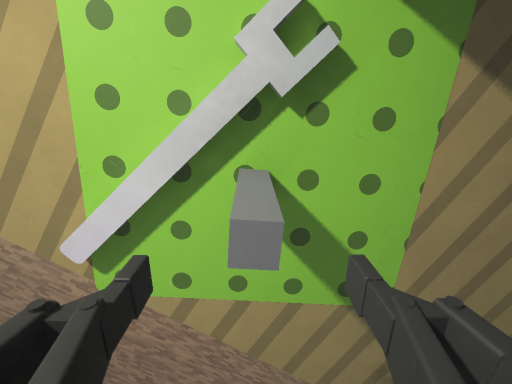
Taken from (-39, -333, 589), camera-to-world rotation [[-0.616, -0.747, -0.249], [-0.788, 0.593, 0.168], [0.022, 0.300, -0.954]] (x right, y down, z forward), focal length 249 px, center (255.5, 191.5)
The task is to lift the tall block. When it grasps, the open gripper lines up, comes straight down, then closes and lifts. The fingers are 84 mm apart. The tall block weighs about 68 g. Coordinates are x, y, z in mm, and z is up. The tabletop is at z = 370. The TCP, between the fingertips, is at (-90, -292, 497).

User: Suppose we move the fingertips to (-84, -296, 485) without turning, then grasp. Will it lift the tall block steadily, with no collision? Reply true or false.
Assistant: false

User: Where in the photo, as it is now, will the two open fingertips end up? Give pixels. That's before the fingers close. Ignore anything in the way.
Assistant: (157, 244) and (338, 244)

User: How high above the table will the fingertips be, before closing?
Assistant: 115 mm
